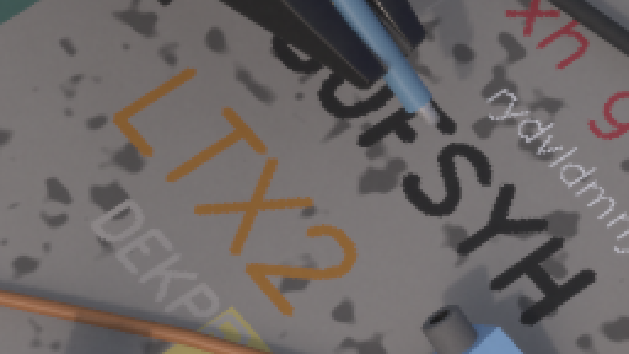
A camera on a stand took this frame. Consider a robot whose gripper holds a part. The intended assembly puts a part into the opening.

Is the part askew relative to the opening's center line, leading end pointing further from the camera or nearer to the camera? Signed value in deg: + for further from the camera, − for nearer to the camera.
-2
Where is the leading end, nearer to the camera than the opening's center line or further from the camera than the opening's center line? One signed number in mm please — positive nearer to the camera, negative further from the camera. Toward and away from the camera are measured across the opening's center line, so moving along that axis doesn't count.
-25
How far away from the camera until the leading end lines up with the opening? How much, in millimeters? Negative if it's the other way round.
-25
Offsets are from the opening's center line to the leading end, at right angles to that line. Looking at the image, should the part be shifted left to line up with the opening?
Yes
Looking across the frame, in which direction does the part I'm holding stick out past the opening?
To the right.
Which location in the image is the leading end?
x=434, y=123
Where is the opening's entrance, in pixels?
x=439, y=316
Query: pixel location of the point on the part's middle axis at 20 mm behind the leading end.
x=377, y=44
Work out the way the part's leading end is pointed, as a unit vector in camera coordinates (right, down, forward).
[0.53, 0.79, 0.31]
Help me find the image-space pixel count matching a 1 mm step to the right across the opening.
5.2
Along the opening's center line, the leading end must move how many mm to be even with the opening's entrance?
26 mm
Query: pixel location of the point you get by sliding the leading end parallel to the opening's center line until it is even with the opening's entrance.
x=502, y=224
